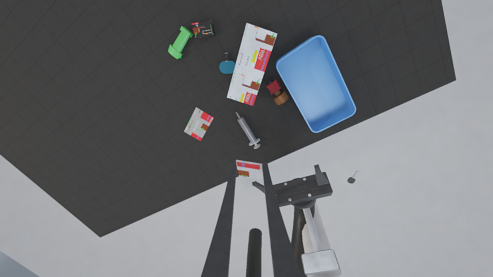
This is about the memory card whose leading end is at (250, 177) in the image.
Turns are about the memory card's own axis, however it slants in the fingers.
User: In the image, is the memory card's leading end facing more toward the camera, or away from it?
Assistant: Away
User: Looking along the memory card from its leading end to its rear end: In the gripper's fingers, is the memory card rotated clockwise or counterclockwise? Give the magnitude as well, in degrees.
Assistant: Counterclockwise, 12°
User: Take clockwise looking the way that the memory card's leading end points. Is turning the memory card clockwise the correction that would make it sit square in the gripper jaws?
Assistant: No
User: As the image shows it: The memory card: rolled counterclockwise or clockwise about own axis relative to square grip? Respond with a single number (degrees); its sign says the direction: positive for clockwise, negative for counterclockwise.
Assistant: 12
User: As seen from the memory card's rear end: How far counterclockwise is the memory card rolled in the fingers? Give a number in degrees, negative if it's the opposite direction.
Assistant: -12
